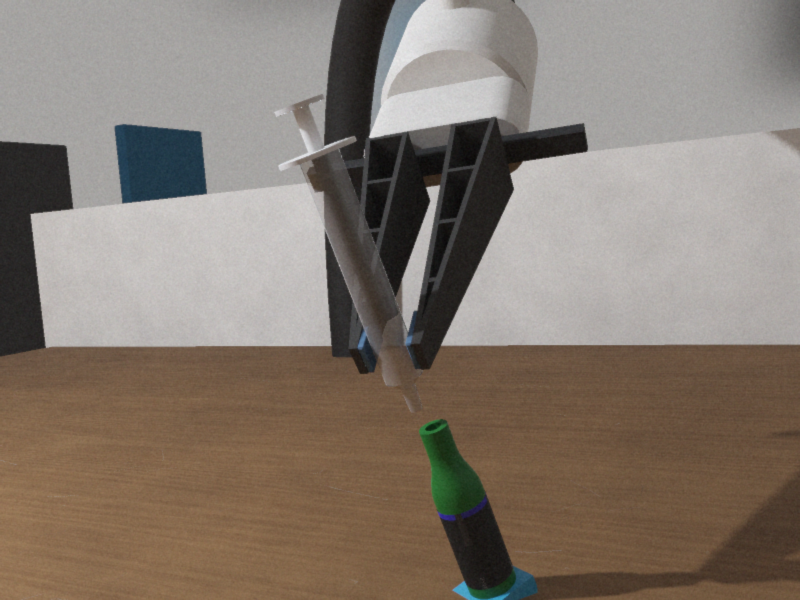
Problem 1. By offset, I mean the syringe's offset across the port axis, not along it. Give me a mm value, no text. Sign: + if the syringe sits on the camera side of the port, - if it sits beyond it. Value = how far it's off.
-1.6
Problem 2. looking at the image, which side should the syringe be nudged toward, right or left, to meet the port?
right
